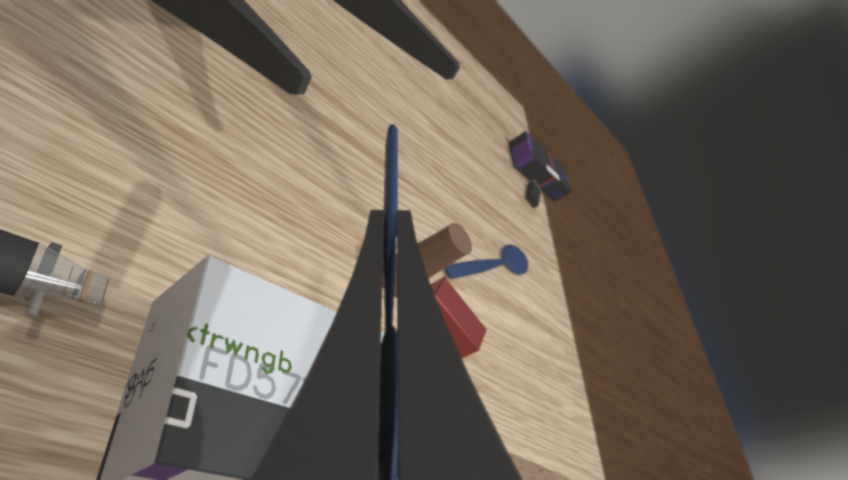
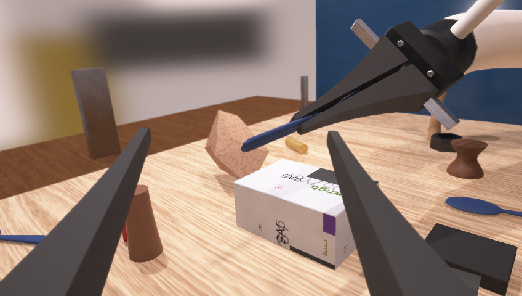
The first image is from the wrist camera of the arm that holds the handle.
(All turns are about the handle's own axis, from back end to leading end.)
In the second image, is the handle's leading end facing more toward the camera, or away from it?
toward

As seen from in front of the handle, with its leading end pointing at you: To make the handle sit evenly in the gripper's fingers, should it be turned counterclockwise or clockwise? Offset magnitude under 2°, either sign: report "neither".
clockwise

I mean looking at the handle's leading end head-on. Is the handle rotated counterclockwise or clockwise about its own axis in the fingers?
counterclockwise

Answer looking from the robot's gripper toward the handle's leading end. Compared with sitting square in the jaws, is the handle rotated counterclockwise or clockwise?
clockwise
